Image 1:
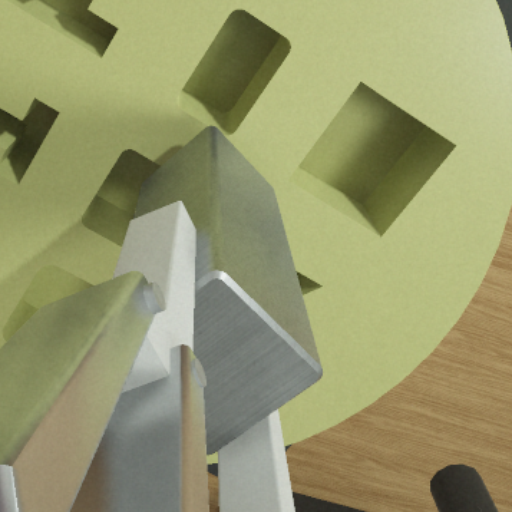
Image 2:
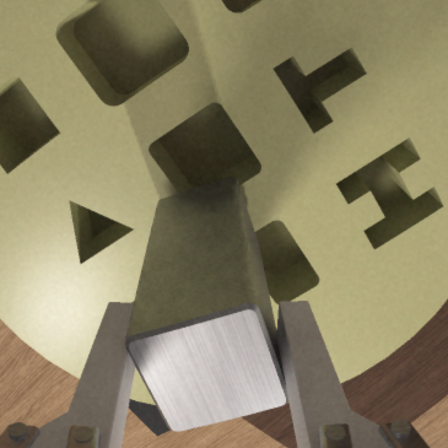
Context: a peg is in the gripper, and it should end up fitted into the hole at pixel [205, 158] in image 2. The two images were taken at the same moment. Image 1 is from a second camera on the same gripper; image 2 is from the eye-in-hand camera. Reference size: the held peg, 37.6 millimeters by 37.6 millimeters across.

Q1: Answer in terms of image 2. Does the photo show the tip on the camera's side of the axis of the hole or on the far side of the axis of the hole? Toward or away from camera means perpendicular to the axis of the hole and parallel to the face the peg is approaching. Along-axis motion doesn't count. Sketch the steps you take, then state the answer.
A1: Image 2: tip at (208, 224), hole at (205, 158)
Image 1: tip at (208, 188), hole at (144, 209)
Let g be the gap along the axis, d the offset away from image 2's camera, and s the offset to the right in image 2
s ≈ 1.4 mm
In image 2 it looks 29.8 mm out along the axis: 0.27 g + 0.96 d - 0.01 s = 29.8
In image 1 it looks -12.7 mm out along the axis: 0.42 g - 0.54 d - 0.73 s = -12.7
Solving: g = 8.9 mm, d = 28.6 mm
So: Far side
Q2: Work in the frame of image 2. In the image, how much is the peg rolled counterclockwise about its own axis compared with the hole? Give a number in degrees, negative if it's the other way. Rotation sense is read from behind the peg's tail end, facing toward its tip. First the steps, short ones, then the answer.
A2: Across its tip, its midline runs from (172, 235) to (245, 212)
Matched to the hole, that would run from (177, 244) to (241, 203)
So it's rolled about 15° clockwise
So: -15
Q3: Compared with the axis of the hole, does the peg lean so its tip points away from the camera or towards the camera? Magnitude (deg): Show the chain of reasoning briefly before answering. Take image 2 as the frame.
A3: If it were straight, the peg would be seen about 23° from end-on
It's seen about 23° from end-on
Its tail end leans 23 - 23 = 0°
So: 0°
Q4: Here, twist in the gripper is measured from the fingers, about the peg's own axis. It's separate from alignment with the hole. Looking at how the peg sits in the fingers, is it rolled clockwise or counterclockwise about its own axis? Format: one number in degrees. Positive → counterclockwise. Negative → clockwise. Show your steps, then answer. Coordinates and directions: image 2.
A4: Across its tip, its midline runs from (172, 235) to (245, 212)
Square in the fingers, that would run from (169, 224) to (247, 224)
So it's rolled about 18° counterclockwise
So: 18
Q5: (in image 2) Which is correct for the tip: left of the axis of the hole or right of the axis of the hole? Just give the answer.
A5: Right
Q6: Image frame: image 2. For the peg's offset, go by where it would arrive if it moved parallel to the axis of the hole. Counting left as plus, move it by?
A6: 1.4 mm
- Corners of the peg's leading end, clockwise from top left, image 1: (142, 185), (211, 125), (273, 191), (204, 246)
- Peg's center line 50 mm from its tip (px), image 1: (209, 250)
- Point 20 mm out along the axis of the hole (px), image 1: (139, 231)
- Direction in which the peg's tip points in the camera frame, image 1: [0.00, -0.37, 0.93]
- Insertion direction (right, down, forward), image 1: [0.00, -0.37, 0.93]
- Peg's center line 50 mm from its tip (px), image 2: (209, 277)
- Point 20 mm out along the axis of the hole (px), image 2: (205, 171)
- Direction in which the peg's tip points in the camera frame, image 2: [0.00, -0.37, 0.93]
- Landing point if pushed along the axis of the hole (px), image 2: (208, 217)
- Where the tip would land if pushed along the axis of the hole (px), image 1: (207, 180)
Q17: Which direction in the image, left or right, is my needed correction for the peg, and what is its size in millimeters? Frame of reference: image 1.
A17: Left, 23.9 mm
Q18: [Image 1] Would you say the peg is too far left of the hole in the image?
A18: No
